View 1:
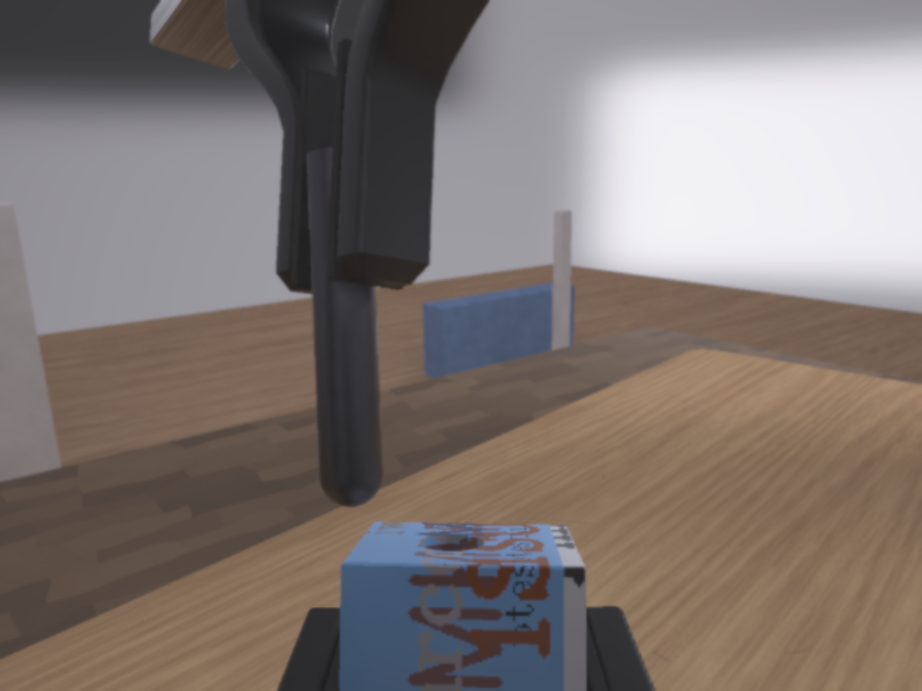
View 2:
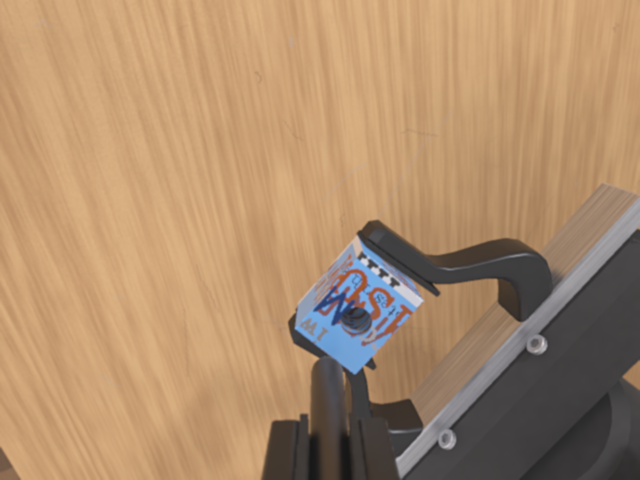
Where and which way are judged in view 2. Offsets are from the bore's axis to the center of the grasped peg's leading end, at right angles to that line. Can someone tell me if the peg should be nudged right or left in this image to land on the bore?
It should be nudged right.
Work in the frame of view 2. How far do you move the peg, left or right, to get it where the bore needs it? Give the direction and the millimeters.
7.2 mm right
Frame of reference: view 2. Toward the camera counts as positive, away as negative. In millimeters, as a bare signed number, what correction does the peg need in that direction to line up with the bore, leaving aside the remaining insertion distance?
7.4
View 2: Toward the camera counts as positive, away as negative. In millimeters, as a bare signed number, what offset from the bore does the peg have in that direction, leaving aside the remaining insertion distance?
-7.4
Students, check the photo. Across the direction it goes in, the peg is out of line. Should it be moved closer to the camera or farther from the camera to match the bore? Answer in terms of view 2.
Closer
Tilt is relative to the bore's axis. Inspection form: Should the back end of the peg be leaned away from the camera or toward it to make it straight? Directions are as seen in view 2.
The back end should be leaned 3° toward the camera.
